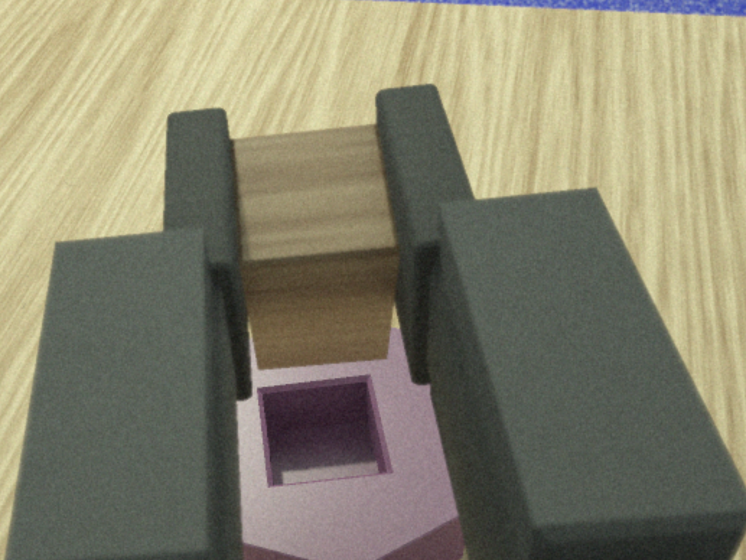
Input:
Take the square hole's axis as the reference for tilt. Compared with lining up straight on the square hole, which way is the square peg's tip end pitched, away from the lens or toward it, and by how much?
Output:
Away from the lens, 17°
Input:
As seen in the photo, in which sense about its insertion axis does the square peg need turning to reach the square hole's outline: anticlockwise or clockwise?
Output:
anticlockwise
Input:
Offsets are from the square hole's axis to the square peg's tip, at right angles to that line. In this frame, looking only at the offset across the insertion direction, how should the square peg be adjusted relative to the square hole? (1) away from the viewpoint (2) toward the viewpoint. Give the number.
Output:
1
